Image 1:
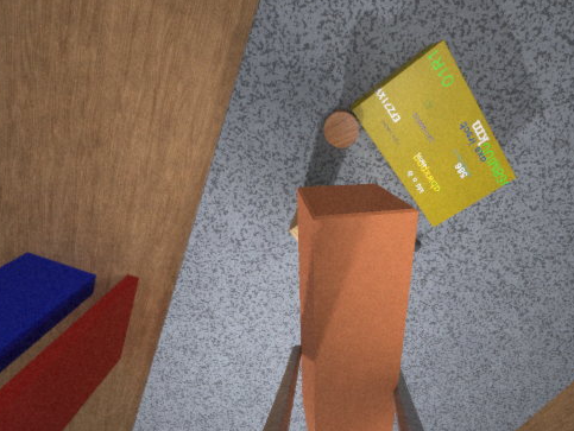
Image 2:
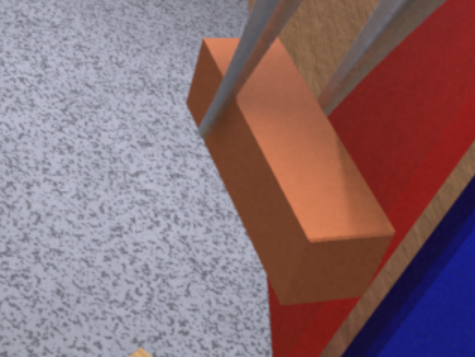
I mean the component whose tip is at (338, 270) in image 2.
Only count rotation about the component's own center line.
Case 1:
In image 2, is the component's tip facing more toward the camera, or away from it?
toward
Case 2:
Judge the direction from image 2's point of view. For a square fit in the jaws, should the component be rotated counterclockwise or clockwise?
clockwise
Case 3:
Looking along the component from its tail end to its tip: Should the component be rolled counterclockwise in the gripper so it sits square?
yes
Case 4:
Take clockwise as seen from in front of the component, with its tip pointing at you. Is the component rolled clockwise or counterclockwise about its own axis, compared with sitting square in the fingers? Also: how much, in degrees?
17° counterclockwise
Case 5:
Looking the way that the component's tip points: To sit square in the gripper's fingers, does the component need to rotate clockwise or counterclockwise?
counterclockwise
